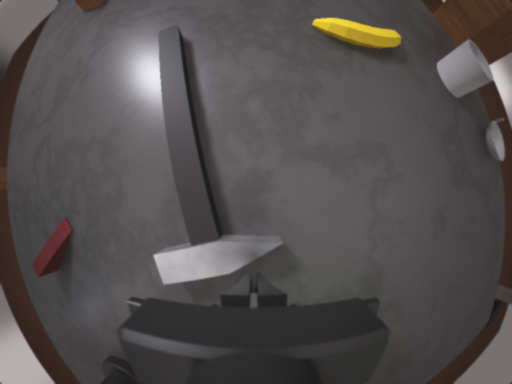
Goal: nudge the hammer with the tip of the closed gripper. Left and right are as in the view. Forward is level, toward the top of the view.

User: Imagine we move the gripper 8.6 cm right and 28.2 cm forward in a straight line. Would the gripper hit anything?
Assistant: No.
